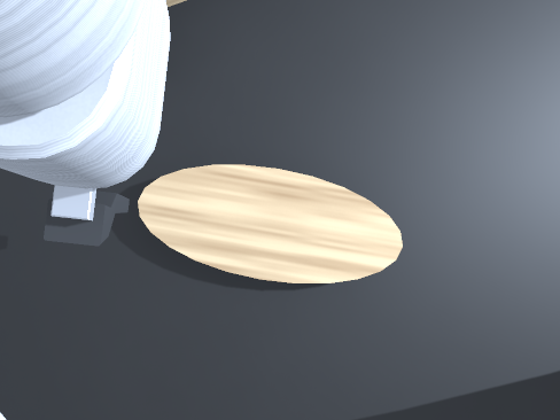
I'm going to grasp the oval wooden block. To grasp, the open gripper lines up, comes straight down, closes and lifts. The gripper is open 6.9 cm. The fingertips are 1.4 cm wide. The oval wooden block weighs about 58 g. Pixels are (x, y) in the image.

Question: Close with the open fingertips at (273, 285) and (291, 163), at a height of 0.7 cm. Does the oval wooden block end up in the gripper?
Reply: Yes.
